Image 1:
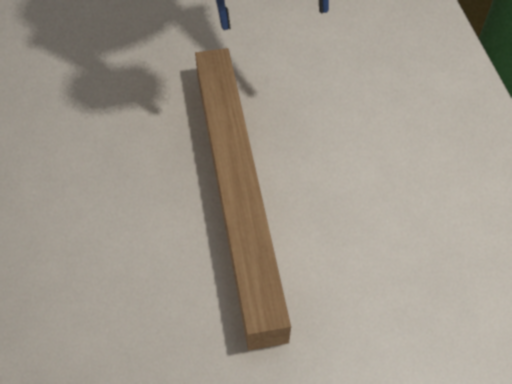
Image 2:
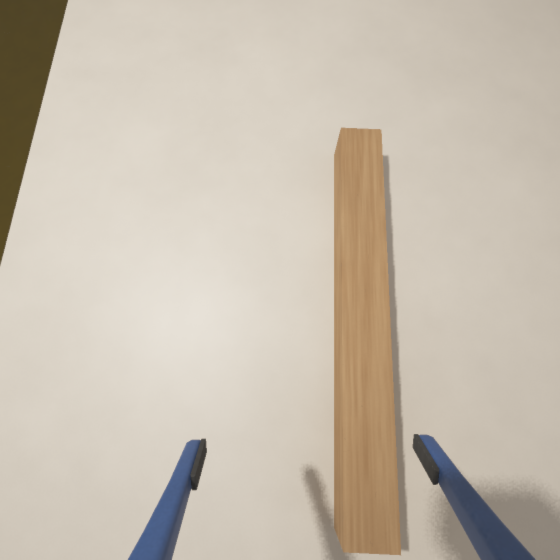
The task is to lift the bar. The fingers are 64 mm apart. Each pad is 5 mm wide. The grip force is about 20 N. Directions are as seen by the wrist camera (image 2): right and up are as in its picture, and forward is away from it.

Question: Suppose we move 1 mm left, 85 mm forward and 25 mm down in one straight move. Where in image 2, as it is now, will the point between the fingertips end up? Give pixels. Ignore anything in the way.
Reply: (295, 414)

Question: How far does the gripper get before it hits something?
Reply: About 81 mm
